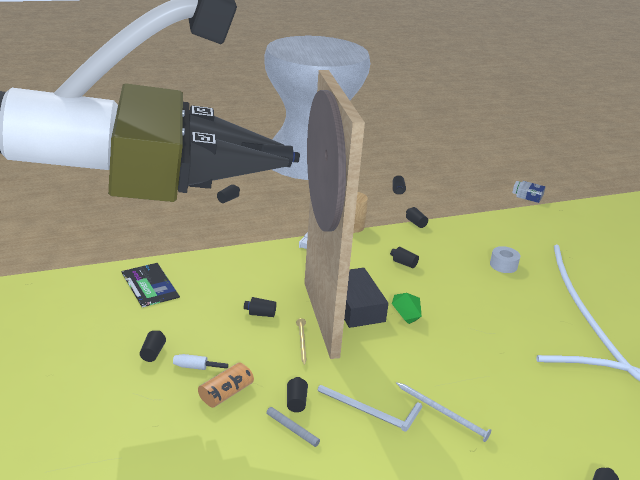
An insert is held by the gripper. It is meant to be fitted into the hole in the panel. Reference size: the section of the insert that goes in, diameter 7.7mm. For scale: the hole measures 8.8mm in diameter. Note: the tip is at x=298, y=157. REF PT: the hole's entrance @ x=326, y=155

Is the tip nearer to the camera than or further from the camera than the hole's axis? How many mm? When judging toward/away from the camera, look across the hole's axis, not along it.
Unclear from this view: probably between 9 mm nearer and 5 mm further. I'd look again from closer, or from another side.
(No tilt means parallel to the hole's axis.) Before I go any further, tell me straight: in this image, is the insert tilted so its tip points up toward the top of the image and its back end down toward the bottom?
No
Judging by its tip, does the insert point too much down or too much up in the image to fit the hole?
down
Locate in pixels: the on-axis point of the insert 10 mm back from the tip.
x=285, y=156
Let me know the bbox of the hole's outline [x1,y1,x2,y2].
[325, 149, 327, 161]
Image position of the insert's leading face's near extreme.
x=299, y=157
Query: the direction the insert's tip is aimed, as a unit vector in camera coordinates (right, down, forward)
[0.97, 0.08, 0.23]
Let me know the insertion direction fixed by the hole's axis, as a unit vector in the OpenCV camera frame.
[0.97, -0.06, 0.22]
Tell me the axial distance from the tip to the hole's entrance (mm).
21 mm
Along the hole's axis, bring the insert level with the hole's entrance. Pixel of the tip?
x=326, y=156
